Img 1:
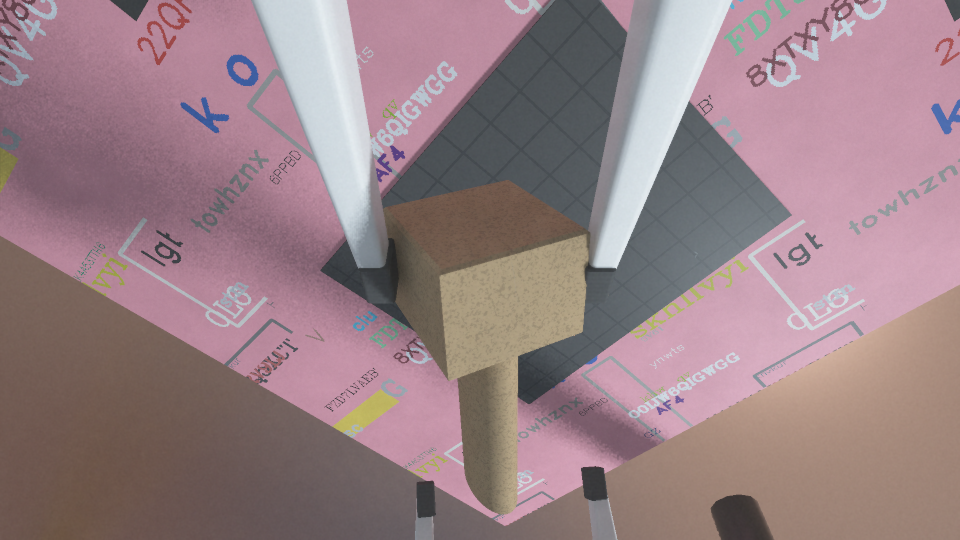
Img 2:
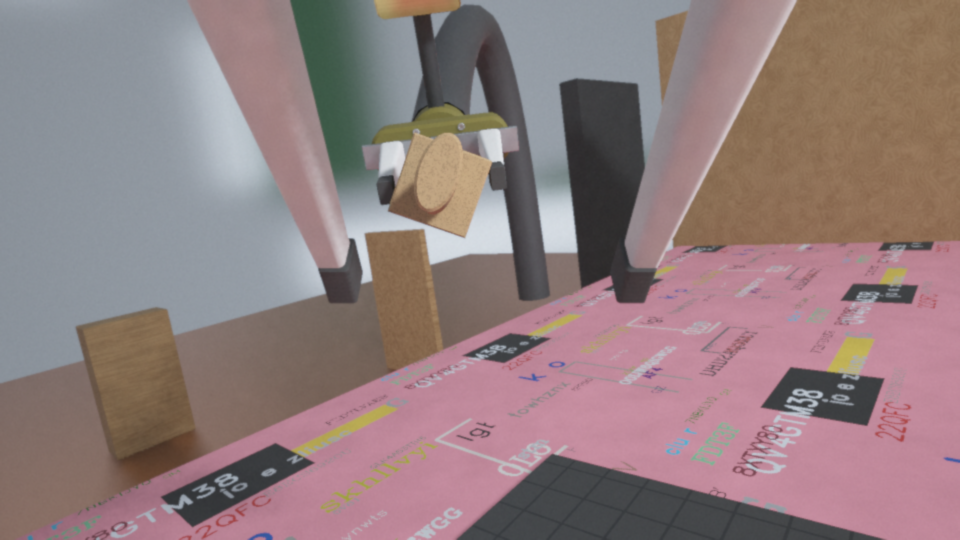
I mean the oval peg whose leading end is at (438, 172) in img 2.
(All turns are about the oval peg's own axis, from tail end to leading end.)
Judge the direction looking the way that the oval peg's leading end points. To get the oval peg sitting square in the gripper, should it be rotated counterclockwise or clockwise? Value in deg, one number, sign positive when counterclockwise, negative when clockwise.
-26.9
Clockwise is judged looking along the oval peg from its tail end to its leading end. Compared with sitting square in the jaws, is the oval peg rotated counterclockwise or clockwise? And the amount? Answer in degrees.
counterclockwise, 26.9°
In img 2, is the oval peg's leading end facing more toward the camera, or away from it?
toward
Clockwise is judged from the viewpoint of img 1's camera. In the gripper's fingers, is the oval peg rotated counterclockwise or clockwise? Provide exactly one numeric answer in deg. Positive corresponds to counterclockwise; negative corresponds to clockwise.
+26.9
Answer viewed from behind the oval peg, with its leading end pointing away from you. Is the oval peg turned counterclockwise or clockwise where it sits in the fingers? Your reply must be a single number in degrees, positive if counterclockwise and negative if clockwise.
+26.9
